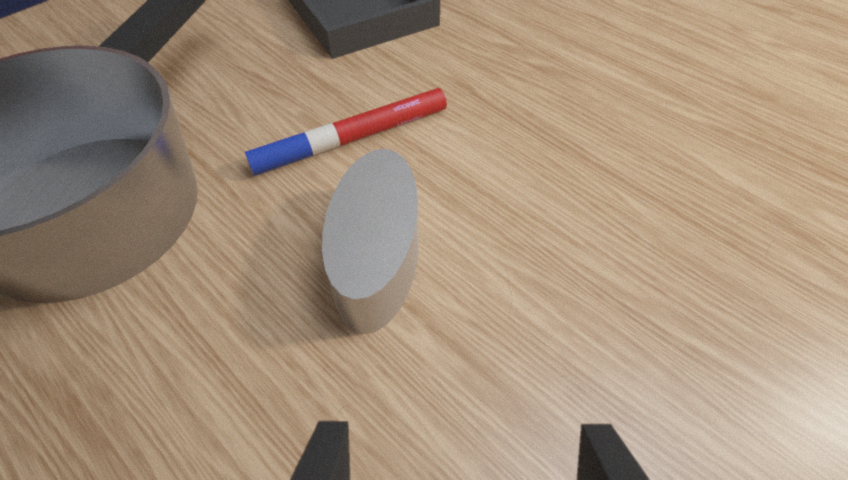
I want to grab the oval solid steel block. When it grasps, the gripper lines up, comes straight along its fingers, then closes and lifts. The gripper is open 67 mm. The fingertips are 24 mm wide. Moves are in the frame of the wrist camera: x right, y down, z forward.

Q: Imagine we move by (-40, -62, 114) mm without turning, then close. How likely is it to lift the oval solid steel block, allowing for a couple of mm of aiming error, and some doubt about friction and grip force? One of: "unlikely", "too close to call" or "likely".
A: too close to call
